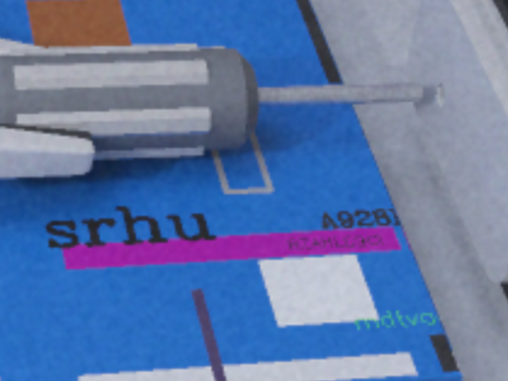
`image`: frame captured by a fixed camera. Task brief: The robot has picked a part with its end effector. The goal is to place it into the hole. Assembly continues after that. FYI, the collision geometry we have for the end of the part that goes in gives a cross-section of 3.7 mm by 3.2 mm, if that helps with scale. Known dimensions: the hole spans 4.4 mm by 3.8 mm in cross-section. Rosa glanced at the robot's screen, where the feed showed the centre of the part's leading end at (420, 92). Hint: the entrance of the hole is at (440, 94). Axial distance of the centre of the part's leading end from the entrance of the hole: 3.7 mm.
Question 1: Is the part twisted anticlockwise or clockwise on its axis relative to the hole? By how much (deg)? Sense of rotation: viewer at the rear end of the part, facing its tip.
Unclear from this view: probably between 32 deg clockwise and 26 deg anticlockwise. A closer look or another angle would help.
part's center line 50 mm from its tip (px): (163, 100)
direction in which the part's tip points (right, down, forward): [0.99, -0.01, 0.16]
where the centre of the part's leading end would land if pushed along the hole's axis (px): (439, 91)
